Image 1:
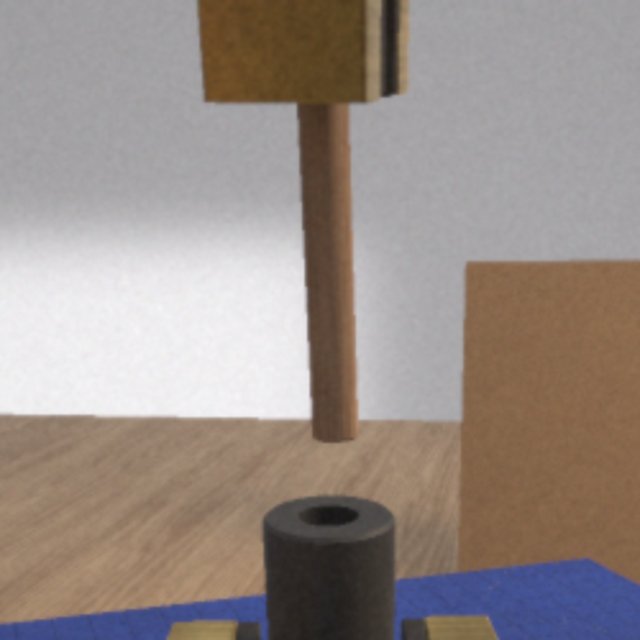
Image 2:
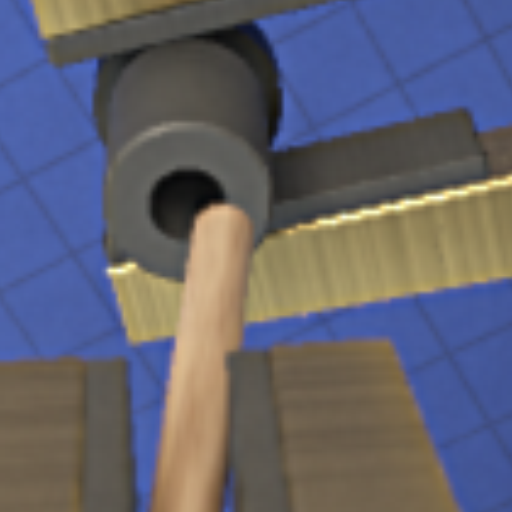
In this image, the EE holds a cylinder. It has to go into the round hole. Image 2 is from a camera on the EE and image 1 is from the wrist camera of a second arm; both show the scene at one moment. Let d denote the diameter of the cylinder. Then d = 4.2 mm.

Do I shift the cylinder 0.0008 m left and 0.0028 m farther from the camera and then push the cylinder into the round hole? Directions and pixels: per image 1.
Not yet. Tilt the cylinder's back end 4.5° closer to the camera, pivoting on its tip. Then make that move, and guide it straight in.
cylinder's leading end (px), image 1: (335, 438)
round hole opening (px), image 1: (328, 515)
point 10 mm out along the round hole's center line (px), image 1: (326, 413)
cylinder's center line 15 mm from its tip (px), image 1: (329, 264)
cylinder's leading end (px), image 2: (224, 231)
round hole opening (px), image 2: (187, 205)
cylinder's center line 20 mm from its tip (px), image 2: (206, 367)
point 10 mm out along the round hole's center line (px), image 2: (187, 259)
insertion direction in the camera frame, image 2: [0.00, -0.46, 0.89]
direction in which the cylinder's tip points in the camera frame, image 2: [0.07, -0.49, 0.87]
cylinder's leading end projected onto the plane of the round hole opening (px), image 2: (222, 187)
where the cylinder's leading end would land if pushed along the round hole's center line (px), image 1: (337, 525)
